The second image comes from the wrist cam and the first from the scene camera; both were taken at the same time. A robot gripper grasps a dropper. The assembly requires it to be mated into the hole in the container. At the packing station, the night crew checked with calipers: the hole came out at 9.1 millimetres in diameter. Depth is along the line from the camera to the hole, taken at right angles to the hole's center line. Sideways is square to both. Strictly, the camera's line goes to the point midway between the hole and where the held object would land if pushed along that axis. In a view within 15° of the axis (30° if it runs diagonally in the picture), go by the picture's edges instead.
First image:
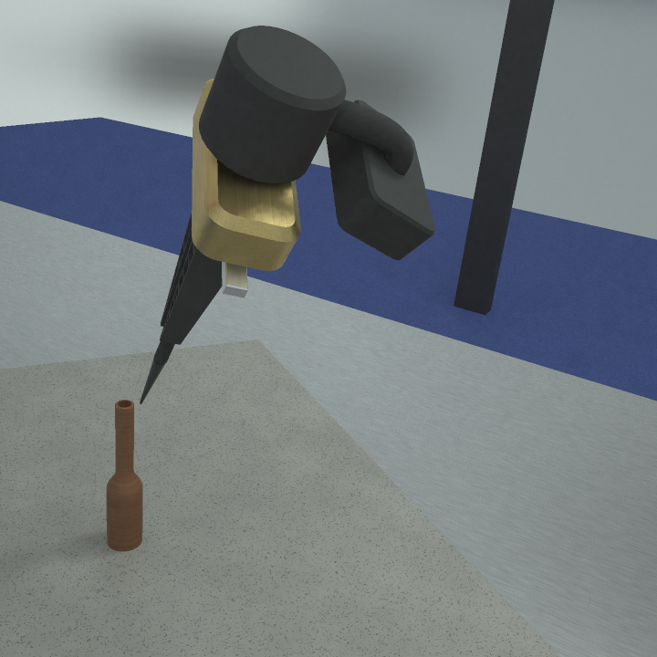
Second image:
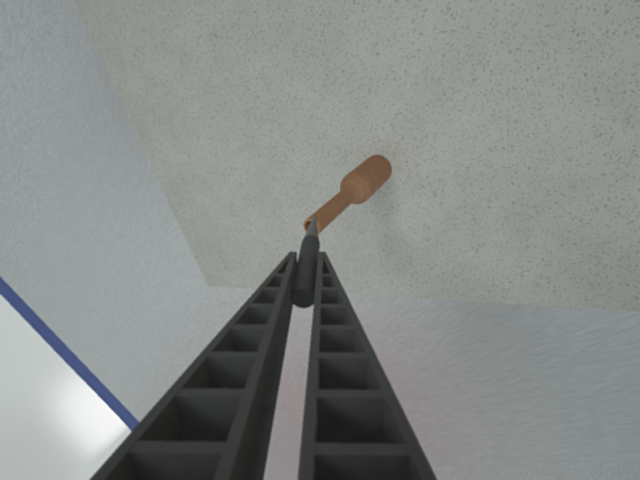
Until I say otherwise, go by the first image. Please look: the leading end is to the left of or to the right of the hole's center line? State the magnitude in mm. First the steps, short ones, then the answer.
Leading end at [140, 403], hole at [124, 403]
Gap along the axis ≈ 3.1 mm
Pushed straight in, it lands at [140, 407]
Its miss has a component of 16.1 px right
Scale that way ≈ 1.6 px/mm
Offset = 16.1 / 1.6 = 10.1 mm
Answer: right, 10.1 mm
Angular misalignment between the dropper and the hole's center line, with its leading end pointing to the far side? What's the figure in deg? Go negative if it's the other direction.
28
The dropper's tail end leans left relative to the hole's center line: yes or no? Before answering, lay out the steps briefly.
Leading end at [140, 403]
50 mm back along its center line: [160, 359]
If it were straight, that would be at [141, 332]
The difference has a component of 18.4 px right
At about 1.69 px/mm, that's 18.4 / 1.69 = 10.9 mm
Its tail end leans asin(10.9 / 50) = 13° that way, so its leading end points left
Answer: no
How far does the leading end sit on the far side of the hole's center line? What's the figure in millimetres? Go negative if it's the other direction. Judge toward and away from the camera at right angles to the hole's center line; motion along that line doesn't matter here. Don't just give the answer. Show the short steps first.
The first image: leading end at [140, 403], hole at [124, 403]
The second image: leading end at [314, 216], hole at [311, 227]
Let g be the gap along the axis, d the offset away from the first image's camera, and s the offset to the right in the first image
s ≈ 10.1 mm
In the first image it looks 0.1 mm out along the axis: 0.87 g + 0.5 d - 0.01 s = 0.1
In the second image it looks -3.6 mm across the axis (down is positive): -0.7 d - 0.71 s = -3.6
Solving: g = 3.2 mm, d = -5.1 mm
Answer: -5.1
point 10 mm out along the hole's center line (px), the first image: [124, 390]
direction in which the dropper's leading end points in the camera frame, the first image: [-0.41, 0.59, 0.69]
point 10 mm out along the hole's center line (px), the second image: [302, 235]
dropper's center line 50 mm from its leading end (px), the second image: [310, 243]
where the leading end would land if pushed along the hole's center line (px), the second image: [317, 214]
